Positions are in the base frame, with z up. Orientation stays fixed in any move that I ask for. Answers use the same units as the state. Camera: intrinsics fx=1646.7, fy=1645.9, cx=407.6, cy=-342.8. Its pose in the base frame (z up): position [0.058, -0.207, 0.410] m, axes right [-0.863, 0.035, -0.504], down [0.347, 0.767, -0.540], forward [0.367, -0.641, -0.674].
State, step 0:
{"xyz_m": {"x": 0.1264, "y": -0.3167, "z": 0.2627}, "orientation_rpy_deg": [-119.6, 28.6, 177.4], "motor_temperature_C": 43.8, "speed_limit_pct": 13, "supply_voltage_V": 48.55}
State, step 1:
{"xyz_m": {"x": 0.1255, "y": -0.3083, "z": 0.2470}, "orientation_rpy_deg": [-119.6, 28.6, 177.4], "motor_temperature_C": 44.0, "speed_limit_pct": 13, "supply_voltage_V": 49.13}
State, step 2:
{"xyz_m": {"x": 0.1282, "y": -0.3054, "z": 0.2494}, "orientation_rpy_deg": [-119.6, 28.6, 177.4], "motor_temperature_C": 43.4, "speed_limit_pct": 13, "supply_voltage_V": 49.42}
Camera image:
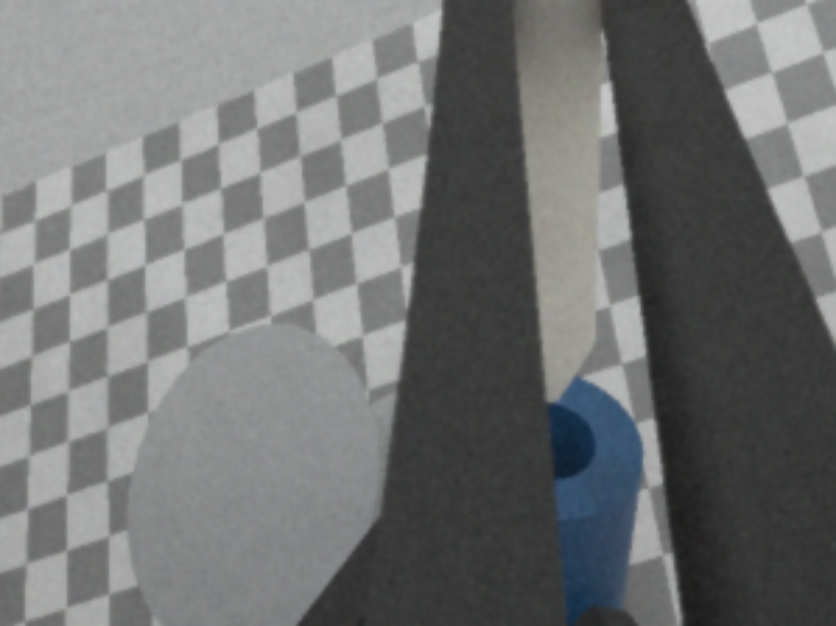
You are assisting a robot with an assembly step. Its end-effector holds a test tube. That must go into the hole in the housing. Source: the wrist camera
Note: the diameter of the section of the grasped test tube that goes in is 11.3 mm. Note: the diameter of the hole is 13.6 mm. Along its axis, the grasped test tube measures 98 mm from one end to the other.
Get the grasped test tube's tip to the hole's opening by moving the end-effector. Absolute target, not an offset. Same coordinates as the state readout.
{"x": 0.1320, "y": -0.3015, "z": 0.2443}
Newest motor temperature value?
43.4 C
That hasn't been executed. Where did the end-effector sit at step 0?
{"x": 0.1264, "y": -0.3167, "z": 0.2627}
